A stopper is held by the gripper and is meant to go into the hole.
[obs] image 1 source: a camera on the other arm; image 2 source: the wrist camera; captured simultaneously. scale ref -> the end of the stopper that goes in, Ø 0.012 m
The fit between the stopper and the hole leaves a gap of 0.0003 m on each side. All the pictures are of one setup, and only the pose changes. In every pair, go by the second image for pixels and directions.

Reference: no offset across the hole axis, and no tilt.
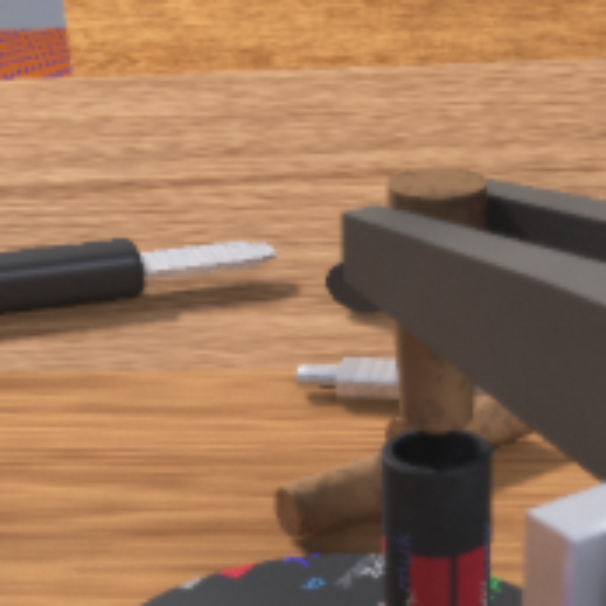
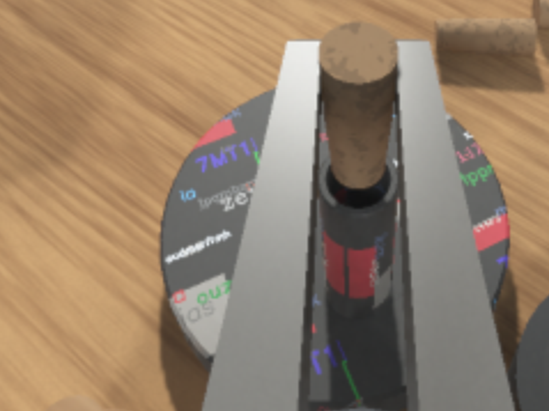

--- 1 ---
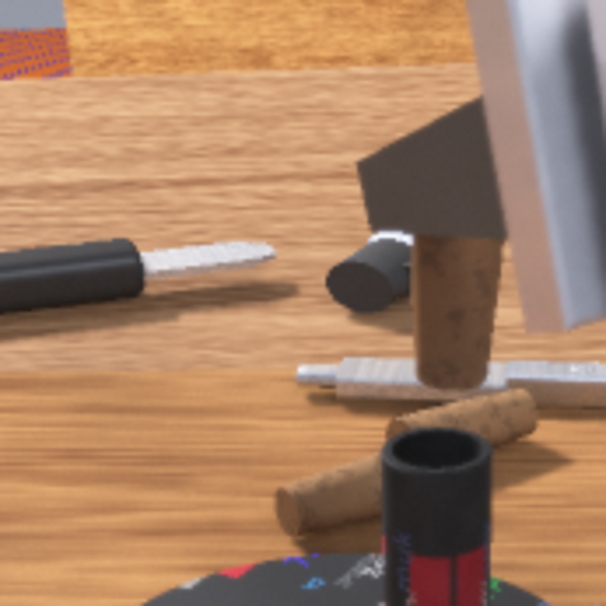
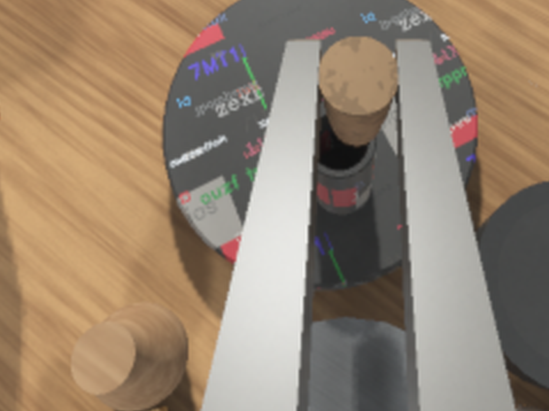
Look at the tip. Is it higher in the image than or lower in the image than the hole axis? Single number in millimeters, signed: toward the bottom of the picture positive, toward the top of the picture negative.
-1.6

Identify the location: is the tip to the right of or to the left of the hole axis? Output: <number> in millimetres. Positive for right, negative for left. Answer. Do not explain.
3.5
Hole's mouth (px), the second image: [339, 140]

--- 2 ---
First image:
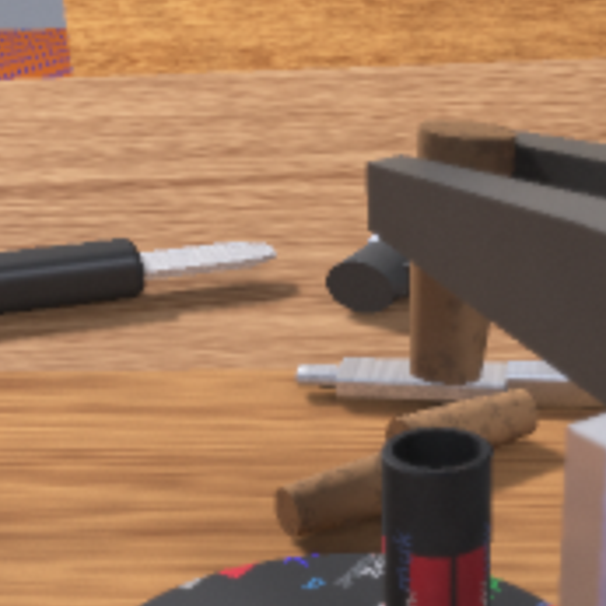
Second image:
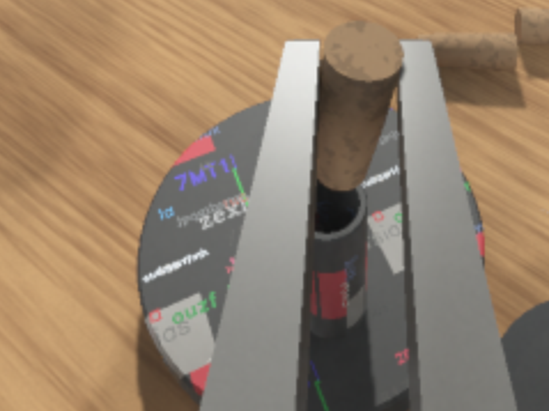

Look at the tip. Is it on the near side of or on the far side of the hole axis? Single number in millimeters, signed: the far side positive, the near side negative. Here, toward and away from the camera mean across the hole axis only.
1.5

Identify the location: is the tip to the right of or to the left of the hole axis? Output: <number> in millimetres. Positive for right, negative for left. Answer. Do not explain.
2.8
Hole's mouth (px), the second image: [327, 202]

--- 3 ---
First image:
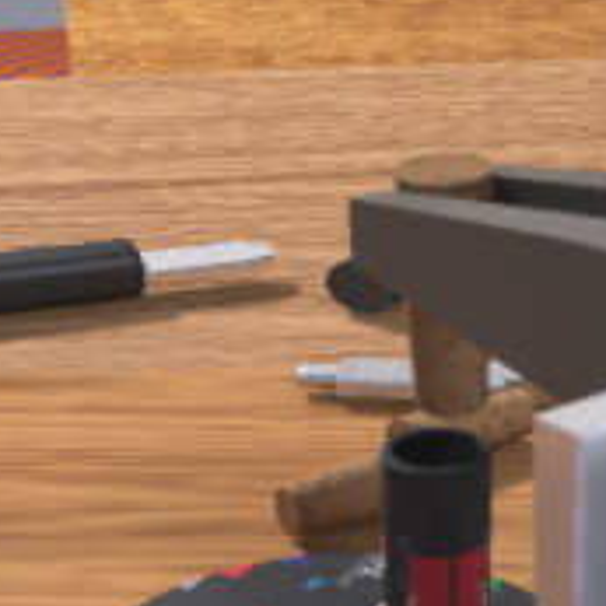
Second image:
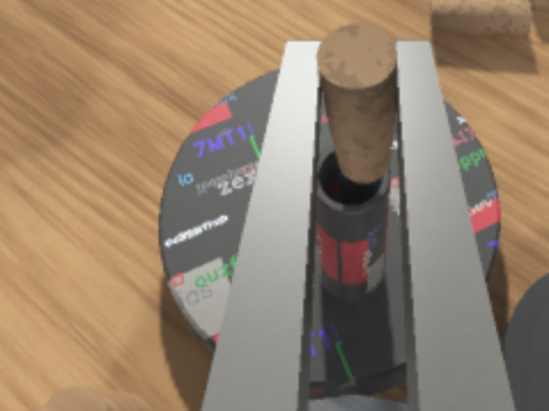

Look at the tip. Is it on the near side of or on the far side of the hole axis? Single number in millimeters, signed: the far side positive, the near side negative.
0.2

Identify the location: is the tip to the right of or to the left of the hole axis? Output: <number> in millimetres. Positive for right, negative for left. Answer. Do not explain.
2.6
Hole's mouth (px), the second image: [350, 175]
